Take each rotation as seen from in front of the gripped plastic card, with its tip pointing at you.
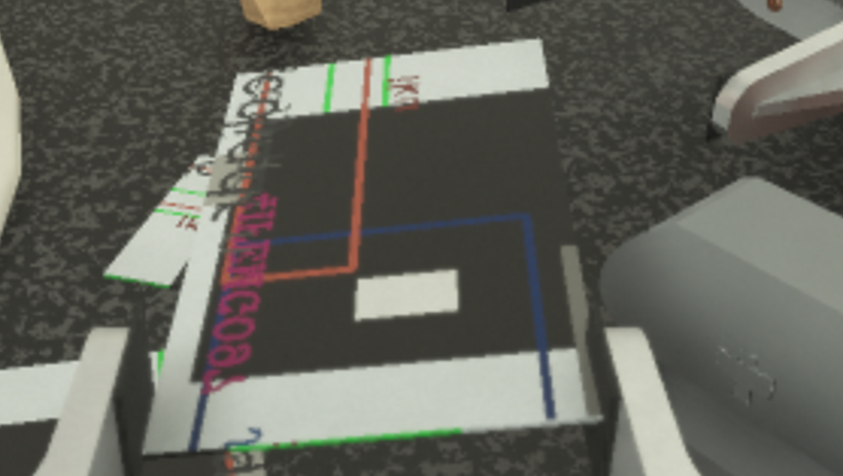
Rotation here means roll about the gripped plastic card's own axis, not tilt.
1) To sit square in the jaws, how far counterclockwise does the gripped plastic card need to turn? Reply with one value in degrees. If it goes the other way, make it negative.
+9
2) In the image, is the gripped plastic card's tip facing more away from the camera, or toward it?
away
